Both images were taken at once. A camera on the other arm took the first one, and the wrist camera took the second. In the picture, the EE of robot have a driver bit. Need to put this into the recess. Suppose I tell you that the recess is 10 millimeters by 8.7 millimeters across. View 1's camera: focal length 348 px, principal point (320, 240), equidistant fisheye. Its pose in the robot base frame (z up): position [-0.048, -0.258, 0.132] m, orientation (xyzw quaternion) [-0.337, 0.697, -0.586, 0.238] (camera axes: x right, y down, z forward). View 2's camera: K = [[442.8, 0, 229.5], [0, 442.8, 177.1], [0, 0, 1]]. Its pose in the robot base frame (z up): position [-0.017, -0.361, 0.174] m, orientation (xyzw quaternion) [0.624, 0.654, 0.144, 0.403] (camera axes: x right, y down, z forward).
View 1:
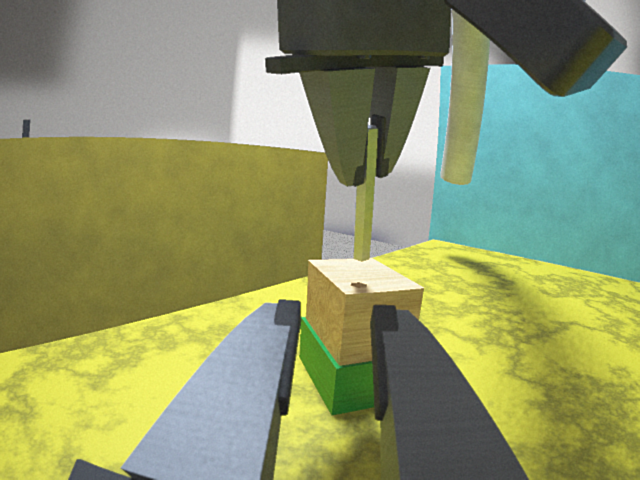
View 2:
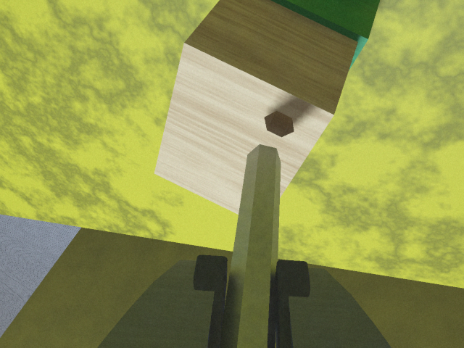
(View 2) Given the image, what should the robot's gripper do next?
Tilt the driver bit's back end 10° left and 16° farther from the camera, pivoting on its tip. Twist it 7° clockwise, as seen from its back end. Then slide it straight in.

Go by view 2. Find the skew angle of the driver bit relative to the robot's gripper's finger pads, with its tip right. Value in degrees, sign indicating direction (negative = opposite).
3
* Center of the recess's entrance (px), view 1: (358, 284)
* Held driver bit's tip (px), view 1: (361, 257)
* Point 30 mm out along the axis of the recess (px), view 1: (363, 229)
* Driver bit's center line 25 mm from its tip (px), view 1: (363, 213)
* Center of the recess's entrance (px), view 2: (279, 124)
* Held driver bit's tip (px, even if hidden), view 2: (264, 157)
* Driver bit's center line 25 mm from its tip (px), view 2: (259, 214)
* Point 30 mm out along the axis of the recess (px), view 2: (246, 196)
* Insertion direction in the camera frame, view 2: [0.35, -0.69, 0.63]
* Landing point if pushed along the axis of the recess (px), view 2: (279, 124)
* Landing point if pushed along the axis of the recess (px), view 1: (358, 284)
